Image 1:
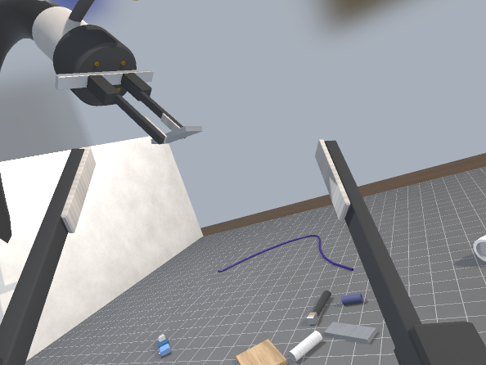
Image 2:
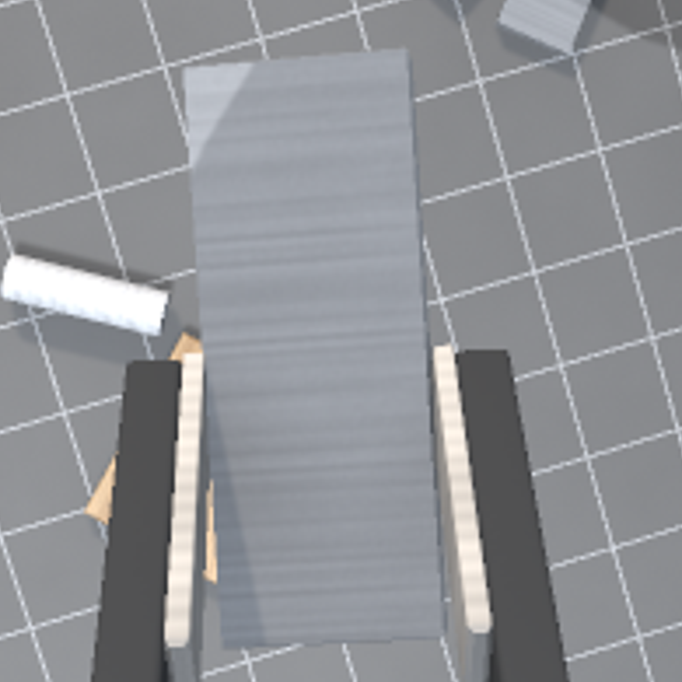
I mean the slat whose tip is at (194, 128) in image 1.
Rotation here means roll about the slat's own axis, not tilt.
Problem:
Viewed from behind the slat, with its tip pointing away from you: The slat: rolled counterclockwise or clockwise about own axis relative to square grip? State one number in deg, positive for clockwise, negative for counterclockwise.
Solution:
-9

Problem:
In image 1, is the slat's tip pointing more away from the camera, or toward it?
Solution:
toward

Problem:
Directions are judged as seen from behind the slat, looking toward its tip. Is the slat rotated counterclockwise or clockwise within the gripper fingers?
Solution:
counterclockwise
